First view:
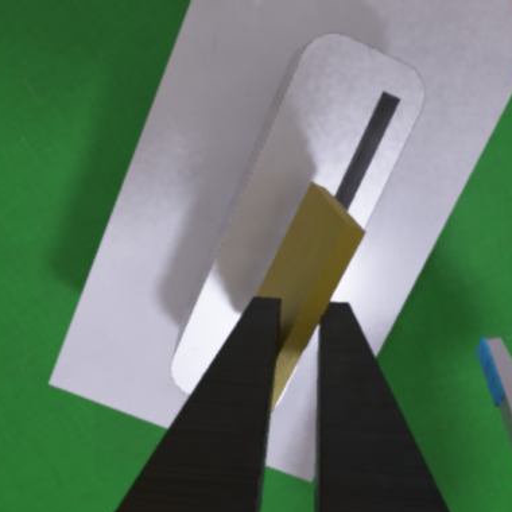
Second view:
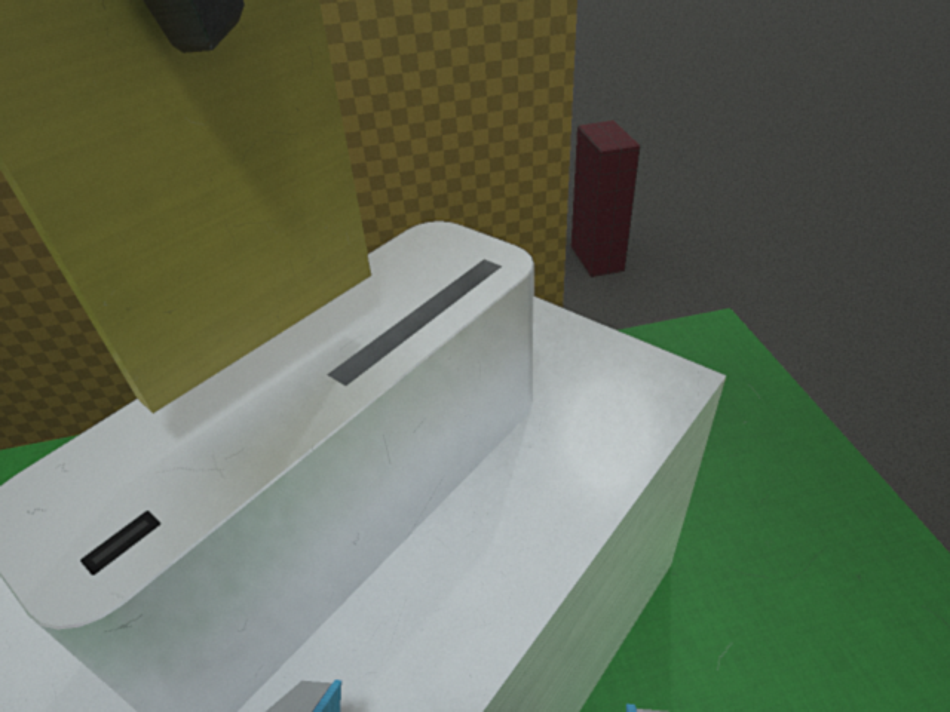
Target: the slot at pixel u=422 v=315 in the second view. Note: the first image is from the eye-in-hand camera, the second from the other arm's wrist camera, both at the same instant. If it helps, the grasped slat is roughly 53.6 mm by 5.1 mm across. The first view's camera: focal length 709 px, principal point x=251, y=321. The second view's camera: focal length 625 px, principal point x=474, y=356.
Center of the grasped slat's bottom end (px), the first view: x=280, y=261
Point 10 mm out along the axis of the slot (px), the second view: x=417, y=280

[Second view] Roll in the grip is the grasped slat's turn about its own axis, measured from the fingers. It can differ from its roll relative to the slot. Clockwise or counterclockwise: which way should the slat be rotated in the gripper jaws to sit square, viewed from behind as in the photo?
Counterclockwise

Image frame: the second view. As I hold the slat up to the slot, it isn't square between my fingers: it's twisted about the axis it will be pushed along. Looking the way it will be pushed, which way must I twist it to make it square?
Counterclockwise
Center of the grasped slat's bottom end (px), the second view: x=267, y=332
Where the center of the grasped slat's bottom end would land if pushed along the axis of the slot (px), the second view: x=281, y=372
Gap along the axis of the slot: 11.2 mm
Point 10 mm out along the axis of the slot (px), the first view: x=358, y=180
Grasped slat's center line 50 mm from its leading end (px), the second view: x=178, y=84
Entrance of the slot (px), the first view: x=353, y=176

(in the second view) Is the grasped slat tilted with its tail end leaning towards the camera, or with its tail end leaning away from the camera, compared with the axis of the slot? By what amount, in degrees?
Towards, 1°

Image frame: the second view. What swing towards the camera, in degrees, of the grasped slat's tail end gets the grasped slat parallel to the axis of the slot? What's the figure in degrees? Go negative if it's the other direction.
-1
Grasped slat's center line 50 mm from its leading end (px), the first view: x=295, y=310
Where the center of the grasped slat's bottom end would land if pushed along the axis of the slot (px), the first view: x=278, y=254
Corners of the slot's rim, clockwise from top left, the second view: x=326, y=374, x=484, y=258, x=502, y=266, x=345, y=386

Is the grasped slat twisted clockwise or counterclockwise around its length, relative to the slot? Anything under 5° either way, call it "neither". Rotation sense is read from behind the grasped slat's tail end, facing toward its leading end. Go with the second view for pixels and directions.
neither

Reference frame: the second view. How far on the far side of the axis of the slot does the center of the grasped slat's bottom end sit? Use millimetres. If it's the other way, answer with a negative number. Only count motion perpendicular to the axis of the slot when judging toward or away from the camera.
-8.6
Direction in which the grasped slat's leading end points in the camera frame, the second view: [0.04, 0.73, 0.68]
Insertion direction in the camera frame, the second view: [0.06, 0.74, 0.67]

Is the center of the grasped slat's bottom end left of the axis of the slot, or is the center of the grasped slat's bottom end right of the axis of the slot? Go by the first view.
Left

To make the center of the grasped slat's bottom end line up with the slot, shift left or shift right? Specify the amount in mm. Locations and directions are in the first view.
Right, 23.8 mm
